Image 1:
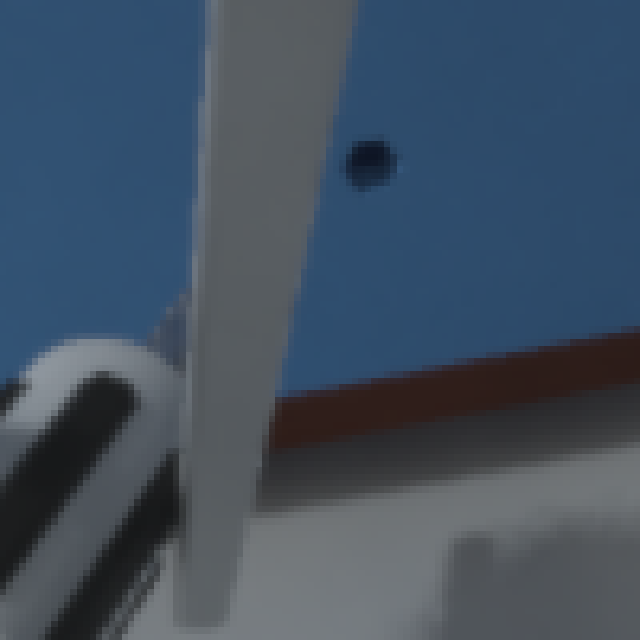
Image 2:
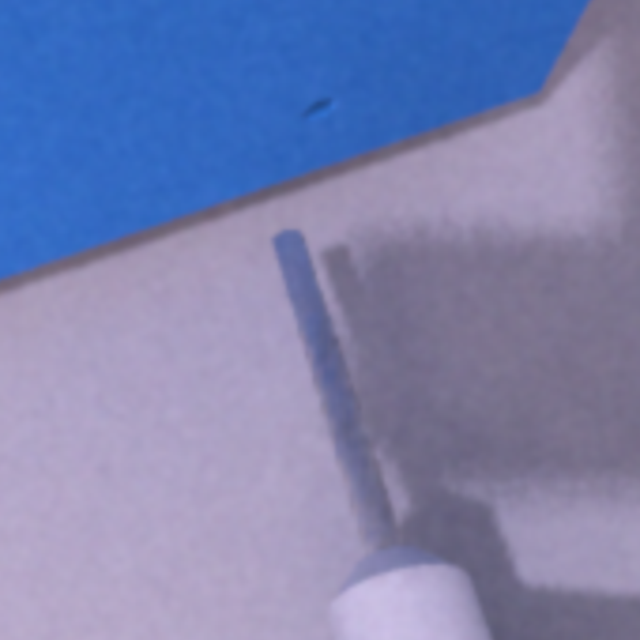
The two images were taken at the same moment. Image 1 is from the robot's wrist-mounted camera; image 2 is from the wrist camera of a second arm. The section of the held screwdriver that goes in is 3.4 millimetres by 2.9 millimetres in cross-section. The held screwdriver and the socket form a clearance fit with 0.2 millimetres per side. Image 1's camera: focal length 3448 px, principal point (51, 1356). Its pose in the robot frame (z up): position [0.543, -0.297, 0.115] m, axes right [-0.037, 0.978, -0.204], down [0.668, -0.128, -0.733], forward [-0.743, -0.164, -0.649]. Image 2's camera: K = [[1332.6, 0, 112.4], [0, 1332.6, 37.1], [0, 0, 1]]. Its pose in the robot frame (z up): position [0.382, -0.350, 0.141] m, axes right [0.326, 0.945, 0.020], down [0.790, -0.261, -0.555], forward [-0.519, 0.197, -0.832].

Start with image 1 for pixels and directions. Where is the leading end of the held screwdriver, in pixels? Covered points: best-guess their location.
(234, 268)
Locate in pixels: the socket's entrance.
(371, 166)
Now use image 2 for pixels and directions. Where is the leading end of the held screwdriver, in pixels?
(287, 236)
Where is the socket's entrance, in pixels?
(318, 109)
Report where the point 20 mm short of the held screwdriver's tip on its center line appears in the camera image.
(344, 418)
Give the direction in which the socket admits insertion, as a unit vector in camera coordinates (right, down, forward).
[-0.36, -0.78, 0.51]
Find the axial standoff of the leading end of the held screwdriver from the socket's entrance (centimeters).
1.23
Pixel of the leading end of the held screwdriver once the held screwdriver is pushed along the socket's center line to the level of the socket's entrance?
(236, 135)
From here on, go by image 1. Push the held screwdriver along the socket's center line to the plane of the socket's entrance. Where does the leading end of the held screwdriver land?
(227, 189)
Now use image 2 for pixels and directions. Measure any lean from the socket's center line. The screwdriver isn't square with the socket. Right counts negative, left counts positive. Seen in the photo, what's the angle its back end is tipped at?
7°
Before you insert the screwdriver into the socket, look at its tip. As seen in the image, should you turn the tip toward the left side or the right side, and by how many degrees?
The left side, 7 degrees
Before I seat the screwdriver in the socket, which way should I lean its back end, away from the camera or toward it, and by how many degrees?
Away from the camera, by 15 degrees.
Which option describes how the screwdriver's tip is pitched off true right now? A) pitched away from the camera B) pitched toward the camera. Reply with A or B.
A
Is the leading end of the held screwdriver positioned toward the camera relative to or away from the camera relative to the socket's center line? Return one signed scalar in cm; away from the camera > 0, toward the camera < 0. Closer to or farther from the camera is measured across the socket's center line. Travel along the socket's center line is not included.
-0.37
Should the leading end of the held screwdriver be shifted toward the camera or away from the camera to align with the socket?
Away
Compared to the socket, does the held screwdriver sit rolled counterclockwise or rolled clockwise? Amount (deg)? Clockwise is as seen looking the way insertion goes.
Unclear from this view: probably between 30° clockwise and 1° counterclockwise. A closer look or another angle would help.
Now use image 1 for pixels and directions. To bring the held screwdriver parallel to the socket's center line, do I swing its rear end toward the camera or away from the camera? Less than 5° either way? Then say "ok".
Away
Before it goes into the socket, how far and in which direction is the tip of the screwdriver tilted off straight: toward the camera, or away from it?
11° away from the camera
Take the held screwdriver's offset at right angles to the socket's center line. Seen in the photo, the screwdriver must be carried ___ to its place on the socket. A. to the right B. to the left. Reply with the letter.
A
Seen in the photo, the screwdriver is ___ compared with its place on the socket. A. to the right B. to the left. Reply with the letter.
B
